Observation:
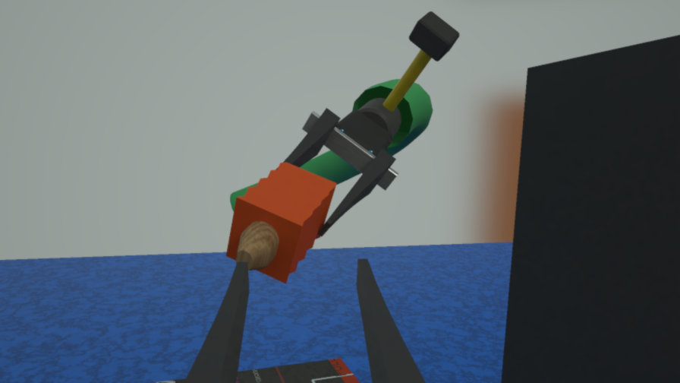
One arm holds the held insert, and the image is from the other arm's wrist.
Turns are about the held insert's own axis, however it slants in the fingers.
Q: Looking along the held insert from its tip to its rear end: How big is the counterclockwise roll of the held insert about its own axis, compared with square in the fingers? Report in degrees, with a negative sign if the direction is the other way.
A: 15.6
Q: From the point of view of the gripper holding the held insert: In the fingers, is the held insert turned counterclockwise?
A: No
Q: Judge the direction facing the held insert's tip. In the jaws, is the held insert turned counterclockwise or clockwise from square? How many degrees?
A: Counterclockwise, 15.6°
